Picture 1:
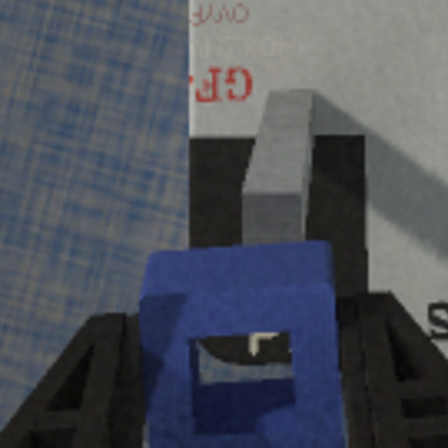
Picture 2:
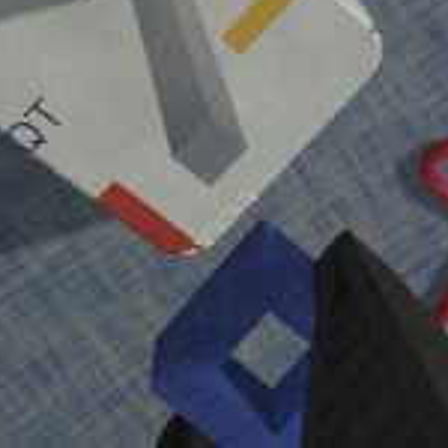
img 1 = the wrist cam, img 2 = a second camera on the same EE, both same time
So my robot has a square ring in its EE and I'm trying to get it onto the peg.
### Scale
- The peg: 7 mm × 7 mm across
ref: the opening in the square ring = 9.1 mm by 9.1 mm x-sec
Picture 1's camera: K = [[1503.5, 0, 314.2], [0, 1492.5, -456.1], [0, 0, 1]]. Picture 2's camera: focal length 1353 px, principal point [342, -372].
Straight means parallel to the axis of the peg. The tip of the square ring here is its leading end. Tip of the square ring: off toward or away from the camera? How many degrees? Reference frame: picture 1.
Toward, 11°

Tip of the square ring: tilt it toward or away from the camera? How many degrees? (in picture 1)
Away, 11°

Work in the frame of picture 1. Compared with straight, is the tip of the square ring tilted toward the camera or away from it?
The tip is tilted 11° toward the camera.

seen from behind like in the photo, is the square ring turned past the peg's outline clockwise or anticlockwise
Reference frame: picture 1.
anticlockwise

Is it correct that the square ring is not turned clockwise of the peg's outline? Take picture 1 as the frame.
Yes

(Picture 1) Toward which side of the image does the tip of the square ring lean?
Left

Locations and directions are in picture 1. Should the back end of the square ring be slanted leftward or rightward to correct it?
It should be slanted leftward.
